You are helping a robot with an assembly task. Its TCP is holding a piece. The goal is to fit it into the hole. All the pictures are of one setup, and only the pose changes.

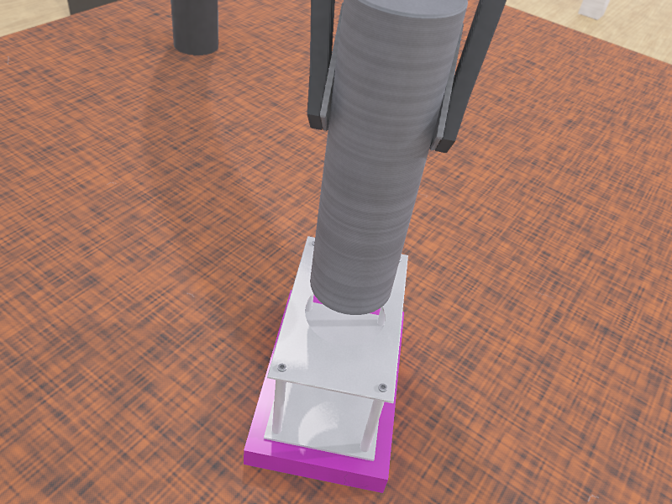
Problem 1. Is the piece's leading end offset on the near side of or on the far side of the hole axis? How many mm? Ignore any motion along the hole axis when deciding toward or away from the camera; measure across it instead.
0 mm
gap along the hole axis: 21 mm

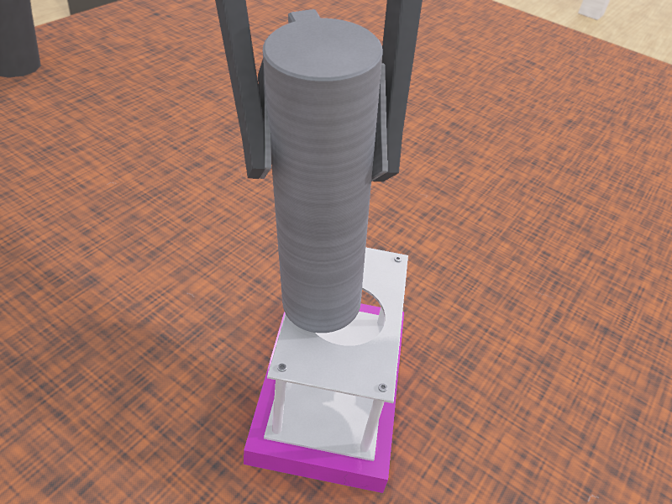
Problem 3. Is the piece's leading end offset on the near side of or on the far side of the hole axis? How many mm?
2 mm to the far side
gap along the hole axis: 4 mm
